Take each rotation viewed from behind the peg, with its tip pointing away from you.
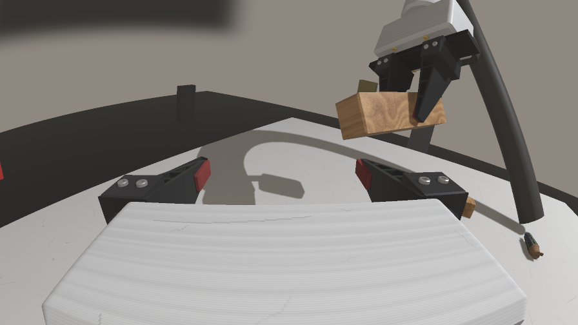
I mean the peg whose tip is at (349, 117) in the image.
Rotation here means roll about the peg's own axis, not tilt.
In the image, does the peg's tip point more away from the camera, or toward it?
toward
